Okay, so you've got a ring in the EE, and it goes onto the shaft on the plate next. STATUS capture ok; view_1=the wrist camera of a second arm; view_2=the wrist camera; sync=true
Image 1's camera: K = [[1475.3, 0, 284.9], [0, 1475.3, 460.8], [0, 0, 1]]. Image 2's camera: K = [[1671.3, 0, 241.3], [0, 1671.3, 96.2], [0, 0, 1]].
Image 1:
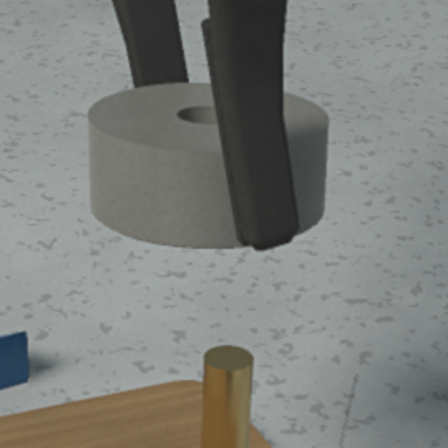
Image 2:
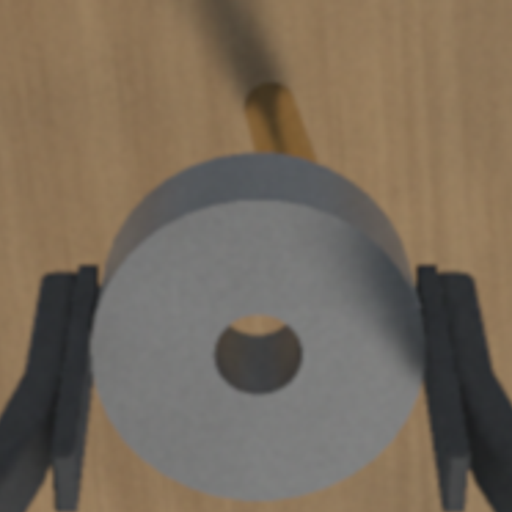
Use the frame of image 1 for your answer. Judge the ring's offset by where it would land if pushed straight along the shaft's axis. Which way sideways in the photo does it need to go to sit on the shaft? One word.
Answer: right

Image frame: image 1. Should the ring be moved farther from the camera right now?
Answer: No

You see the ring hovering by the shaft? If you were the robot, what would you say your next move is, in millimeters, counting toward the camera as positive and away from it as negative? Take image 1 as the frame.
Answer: +6.6 mm

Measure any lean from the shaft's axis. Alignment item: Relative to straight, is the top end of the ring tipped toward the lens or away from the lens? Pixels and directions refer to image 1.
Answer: The top end is tipped 5° away from the lens.

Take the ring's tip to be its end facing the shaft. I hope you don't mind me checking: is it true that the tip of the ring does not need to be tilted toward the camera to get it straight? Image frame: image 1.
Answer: Yes

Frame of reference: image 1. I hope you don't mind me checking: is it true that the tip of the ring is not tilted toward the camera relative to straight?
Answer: No

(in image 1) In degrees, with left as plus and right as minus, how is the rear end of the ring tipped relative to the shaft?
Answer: +2°

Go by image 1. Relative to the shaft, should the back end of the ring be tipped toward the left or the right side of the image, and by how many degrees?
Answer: Toward the right side, 2 degrees
